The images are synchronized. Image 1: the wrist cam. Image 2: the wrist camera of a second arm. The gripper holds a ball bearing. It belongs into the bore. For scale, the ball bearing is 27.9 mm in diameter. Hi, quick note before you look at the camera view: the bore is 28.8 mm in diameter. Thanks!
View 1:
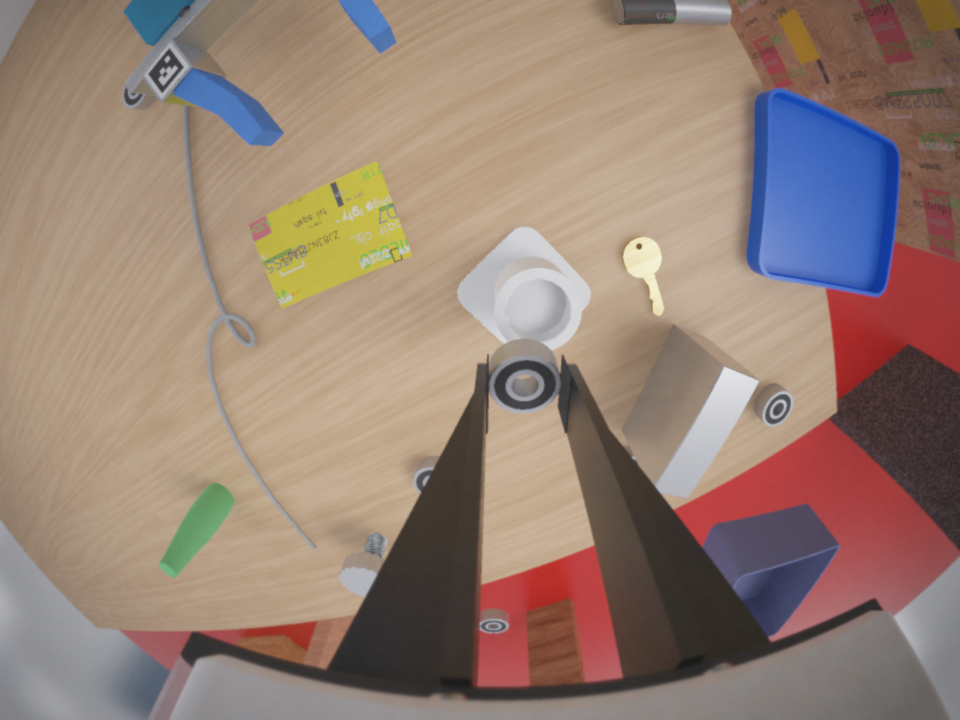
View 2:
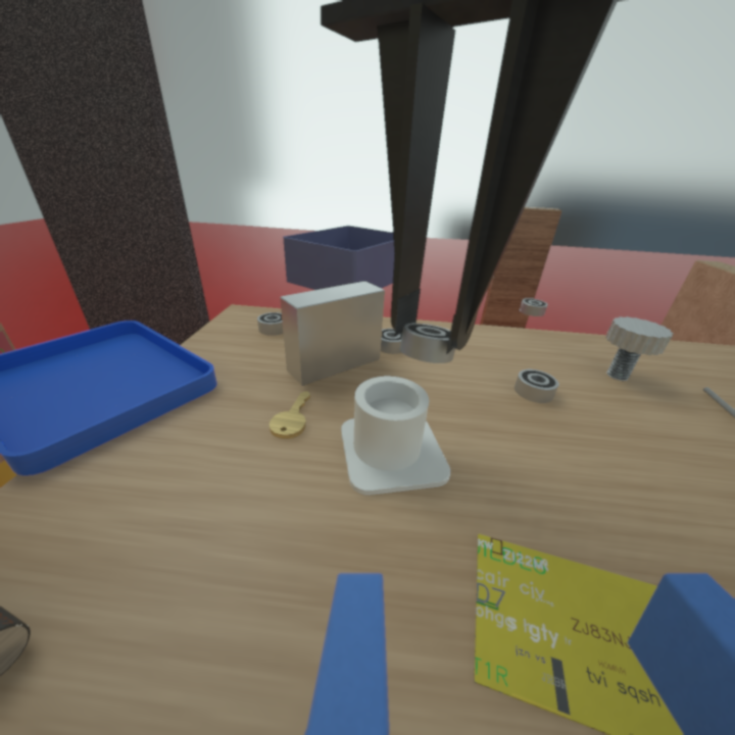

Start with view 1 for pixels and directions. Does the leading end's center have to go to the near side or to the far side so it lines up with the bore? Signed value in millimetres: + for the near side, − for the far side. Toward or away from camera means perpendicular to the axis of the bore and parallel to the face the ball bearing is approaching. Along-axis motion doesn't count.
15.0
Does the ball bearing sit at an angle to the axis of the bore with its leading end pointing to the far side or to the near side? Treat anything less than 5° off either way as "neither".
Near side
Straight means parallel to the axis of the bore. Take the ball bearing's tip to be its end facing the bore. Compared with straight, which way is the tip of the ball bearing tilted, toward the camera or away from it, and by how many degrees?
Toward the camera, 10°
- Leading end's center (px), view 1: [522, 368]
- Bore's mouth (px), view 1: [538, 311]
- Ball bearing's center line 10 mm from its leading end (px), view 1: [524, 382]
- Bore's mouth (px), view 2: [391, 396]
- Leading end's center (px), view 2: [426, 353]
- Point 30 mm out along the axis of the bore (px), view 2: [397, 345]
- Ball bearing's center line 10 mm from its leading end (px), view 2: [430, 334]
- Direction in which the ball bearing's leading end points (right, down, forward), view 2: [-0.14, 0.92, 0.37]
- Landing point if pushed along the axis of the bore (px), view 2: [421, 386]
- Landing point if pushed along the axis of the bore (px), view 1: [519, 349]
